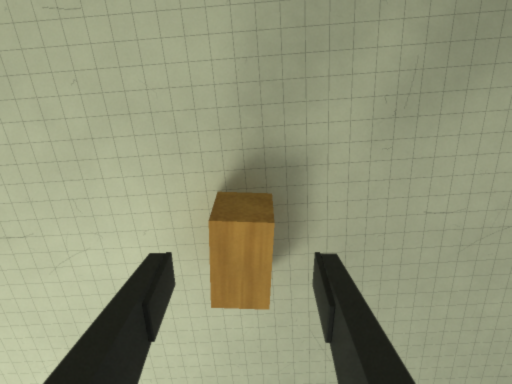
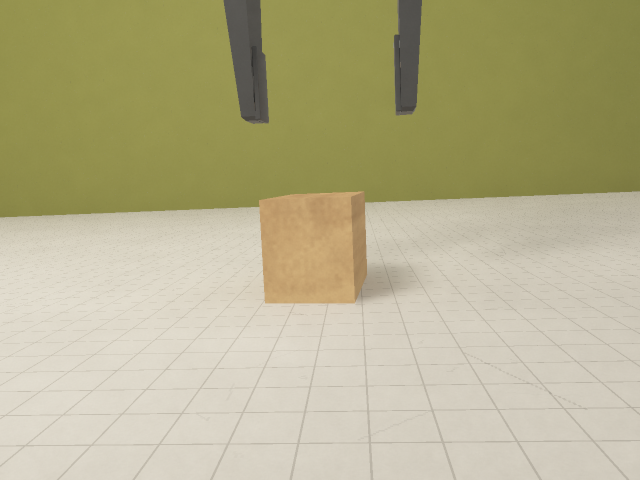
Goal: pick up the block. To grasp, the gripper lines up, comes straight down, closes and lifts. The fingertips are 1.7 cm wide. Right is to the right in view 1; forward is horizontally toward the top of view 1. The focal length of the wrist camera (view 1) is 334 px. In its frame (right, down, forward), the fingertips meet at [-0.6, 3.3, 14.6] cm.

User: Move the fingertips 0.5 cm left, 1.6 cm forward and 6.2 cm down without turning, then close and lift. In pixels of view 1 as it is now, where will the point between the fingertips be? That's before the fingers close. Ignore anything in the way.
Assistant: [239, 183]

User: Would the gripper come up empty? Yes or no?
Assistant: Yes
